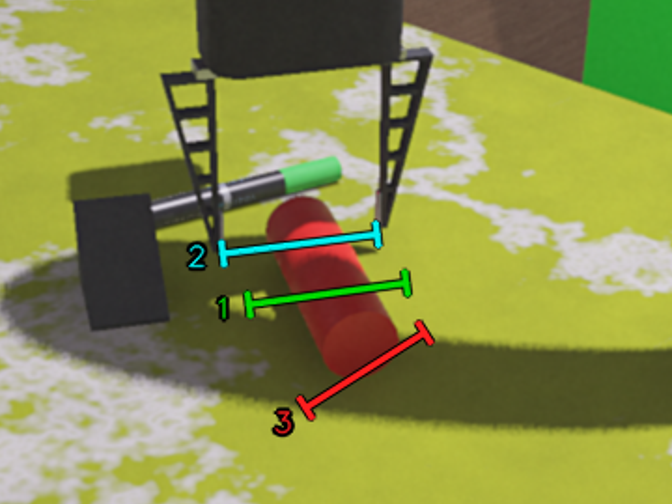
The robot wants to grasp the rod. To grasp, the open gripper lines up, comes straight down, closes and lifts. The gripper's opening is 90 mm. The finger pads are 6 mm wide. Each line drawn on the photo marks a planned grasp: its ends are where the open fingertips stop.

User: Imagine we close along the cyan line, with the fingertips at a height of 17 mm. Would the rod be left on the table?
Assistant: No
